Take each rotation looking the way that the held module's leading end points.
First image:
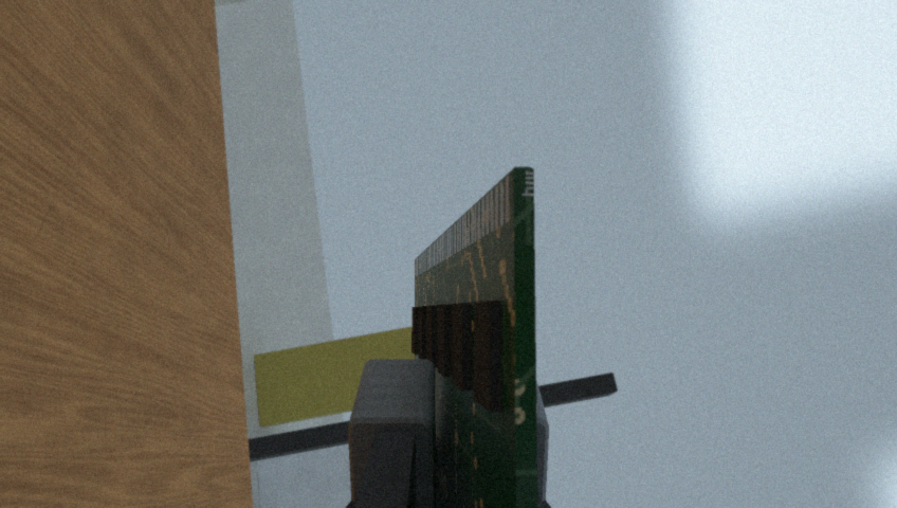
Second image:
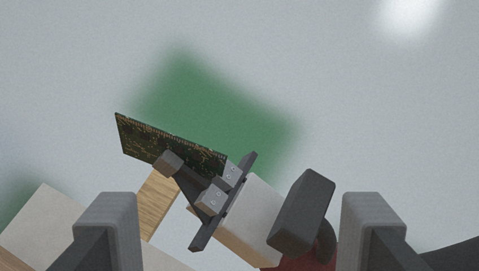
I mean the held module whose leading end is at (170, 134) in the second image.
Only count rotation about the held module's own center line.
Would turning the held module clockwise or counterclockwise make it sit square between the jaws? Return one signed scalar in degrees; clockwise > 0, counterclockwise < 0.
-8
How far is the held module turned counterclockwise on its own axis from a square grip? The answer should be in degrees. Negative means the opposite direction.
-8
